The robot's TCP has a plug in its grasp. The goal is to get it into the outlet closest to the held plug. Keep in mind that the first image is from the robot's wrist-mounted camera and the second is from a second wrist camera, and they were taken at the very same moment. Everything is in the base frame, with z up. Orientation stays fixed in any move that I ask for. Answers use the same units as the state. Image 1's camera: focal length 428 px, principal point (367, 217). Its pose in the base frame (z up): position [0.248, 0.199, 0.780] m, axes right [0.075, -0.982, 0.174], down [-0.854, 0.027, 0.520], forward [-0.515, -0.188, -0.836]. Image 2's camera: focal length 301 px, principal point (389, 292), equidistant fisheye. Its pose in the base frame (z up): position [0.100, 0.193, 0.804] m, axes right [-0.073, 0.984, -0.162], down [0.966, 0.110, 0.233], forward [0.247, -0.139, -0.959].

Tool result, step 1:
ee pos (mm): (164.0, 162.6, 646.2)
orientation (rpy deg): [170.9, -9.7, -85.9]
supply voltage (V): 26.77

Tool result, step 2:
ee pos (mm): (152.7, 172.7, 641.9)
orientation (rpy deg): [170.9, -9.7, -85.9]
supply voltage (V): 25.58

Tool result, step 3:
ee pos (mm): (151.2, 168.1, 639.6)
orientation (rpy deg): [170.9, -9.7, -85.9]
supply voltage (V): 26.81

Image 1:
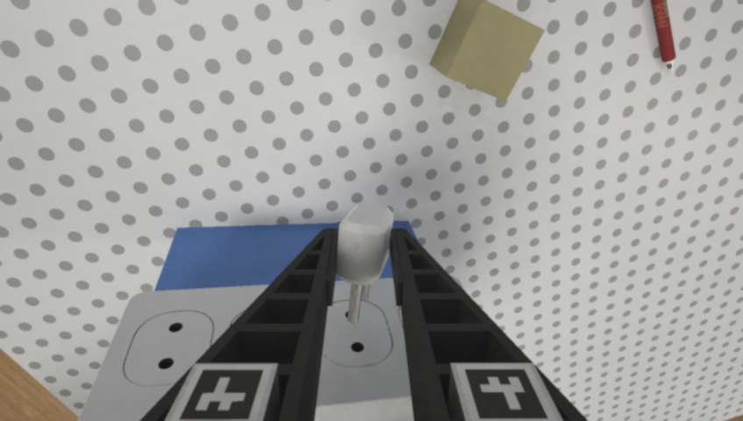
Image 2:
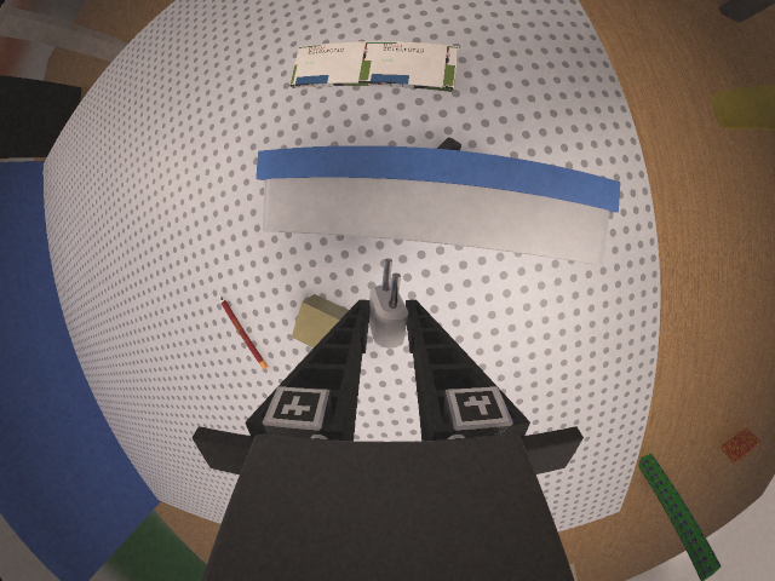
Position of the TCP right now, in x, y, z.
(151.2, 168.1, 639.6)

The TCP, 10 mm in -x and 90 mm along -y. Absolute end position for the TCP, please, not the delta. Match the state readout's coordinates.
(141.2, 78.1, 639.6)
